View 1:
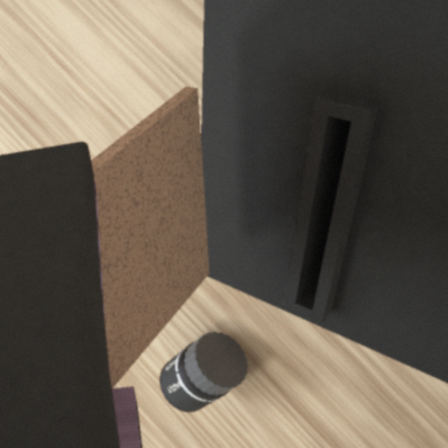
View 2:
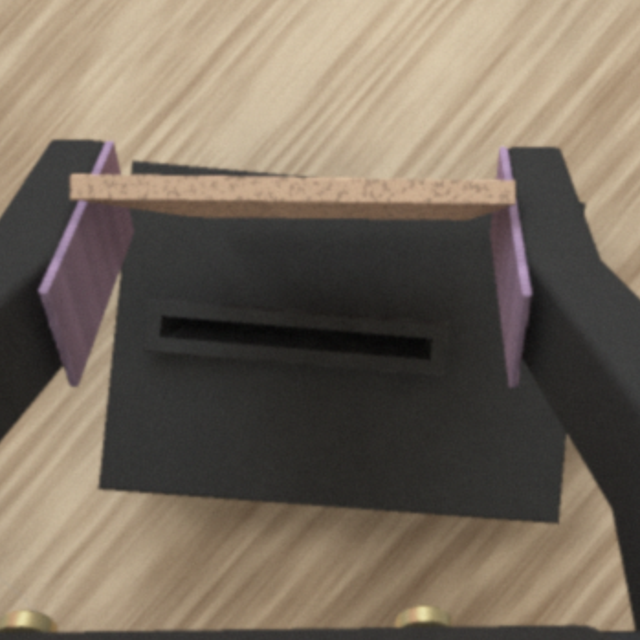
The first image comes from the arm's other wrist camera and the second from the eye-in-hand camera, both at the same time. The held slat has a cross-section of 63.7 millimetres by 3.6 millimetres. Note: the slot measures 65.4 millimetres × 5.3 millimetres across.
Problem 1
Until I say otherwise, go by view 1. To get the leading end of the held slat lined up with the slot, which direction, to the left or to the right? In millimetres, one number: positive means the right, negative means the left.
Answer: 31

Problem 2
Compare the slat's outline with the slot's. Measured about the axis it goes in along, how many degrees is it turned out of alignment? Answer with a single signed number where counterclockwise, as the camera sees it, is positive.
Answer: +5 degrees

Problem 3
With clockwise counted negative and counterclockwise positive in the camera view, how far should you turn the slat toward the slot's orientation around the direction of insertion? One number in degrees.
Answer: -5°
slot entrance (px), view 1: x=319, y=225
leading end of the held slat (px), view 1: x=199, y=189
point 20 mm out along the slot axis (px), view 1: x=287, y=269
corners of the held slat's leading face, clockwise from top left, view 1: x=186, y=85, x=198, y=87, x=209, y=273, x=199, y=269
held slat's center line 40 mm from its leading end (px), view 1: x=116, y=272
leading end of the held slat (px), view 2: x=331, y=210
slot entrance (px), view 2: x=297, y=337
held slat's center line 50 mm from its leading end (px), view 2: x=313, y=199
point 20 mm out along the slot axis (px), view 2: x=287, y=347
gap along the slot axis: 9 mm
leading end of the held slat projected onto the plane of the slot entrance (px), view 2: x=334, y=212
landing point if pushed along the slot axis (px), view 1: x=215, y=173
